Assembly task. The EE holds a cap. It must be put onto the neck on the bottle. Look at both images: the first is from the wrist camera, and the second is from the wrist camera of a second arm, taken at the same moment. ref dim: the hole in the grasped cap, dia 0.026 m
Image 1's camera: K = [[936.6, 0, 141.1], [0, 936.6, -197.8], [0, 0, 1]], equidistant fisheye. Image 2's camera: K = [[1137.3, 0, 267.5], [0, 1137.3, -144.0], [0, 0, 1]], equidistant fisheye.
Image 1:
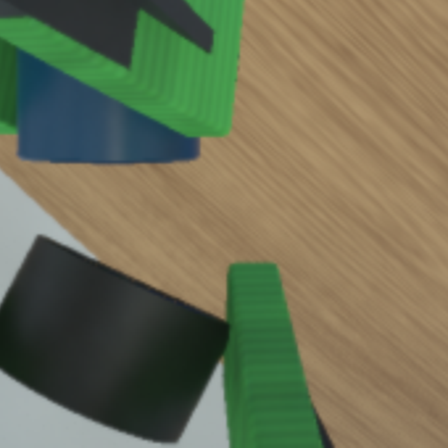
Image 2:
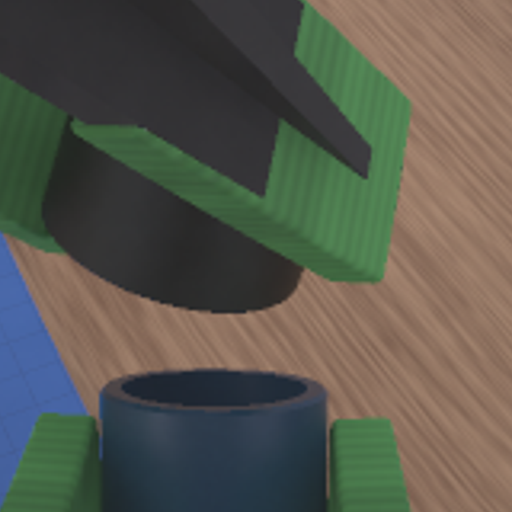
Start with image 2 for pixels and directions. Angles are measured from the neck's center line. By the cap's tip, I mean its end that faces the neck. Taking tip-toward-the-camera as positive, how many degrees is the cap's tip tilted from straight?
-22.5 degrees
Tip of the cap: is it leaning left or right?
Left.
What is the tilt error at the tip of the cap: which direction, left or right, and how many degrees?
Left, 16.2°
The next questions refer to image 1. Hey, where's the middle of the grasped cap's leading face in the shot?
[137, 281]
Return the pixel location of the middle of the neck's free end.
[108, 160]
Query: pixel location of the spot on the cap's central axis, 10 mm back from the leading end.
[102, 347]
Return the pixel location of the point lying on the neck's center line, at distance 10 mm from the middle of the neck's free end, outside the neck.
[108, 233]
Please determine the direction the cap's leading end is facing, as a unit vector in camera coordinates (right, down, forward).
[0.44, -0.79, 0.42]
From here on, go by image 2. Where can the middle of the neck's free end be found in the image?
[214, 387]
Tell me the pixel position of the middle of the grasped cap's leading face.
[170, 241]
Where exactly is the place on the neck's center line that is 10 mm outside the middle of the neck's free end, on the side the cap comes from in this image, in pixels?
[213, 298]
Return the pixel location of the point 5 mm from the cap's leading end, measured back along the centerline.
[183, 201]
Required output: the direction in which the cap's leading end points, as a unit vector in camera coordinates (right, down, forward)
[-0.30, 0.95, 0.10]
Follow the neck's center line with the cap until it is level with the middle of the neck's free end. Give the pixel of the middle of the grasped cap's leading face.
[170, 387]
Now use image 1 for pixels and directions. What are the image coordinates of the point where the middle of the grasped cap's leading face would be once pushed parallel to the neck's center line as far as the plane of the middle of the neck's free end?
[136, 161]
